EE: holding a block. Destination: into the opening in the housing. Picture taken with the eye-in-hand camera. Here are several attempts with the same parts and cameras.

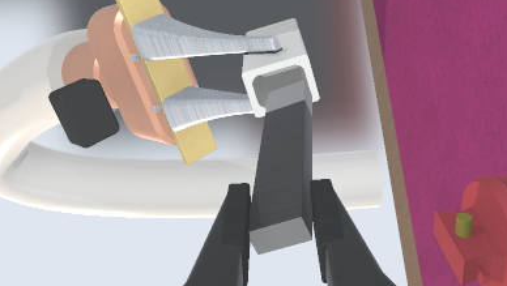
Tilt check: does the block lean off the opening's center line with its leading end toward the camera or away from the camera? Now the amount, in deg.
7.0° toward
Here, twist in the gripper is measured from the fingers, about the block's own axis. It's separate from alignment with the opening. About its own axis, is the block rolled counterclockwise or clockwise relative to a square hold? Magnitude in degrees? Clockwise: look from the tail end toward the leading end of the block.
20.2° counterclockwise
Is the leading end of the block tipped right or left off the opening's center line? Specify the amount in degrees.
6.1° right
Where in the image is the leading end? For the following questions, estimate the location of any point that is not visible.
(290,94)

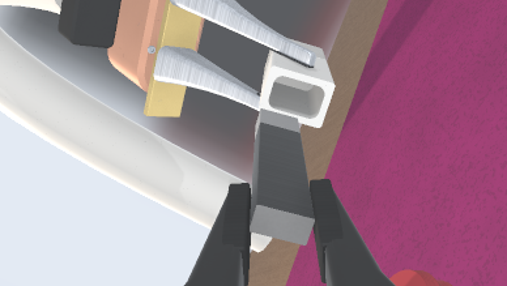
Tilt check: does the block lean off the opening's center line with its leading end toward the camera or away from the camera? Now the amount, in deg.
0.2° toward
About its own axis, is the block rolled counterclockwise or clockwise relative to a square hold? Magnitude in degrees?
19.0° clockwise
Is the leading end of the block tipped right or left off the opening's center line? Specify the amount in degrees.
1.7° left
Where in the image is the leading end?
(276,122)

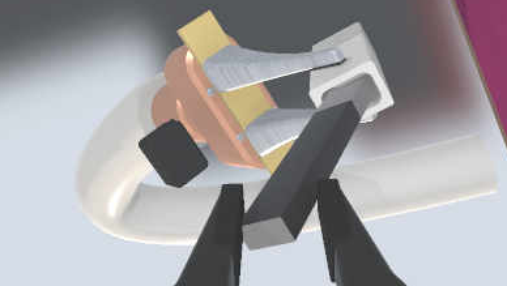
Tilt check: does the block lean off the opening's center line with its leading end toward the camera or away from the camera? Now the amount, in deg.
6.1° toward
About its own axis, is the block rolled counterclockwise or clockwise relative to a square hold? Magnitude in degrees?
29.1° counterclockwise
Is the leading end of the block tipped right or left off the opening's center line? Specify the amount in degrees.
19.6° right
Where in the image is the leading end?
(350,94)

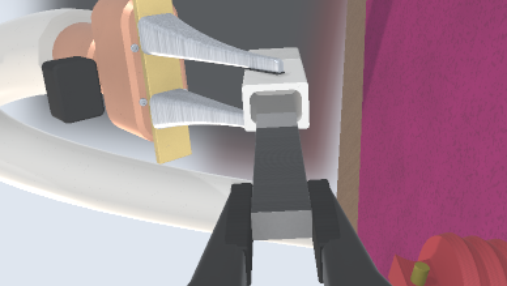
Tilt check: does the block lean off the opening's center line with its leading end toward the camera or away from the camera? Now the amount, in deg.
0.0°
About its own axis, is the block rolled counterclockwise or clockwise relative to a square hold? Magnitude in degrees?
0.0°
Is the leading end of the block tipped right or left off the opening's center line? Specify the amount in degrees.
0.0°
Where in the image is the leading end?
(276,122)
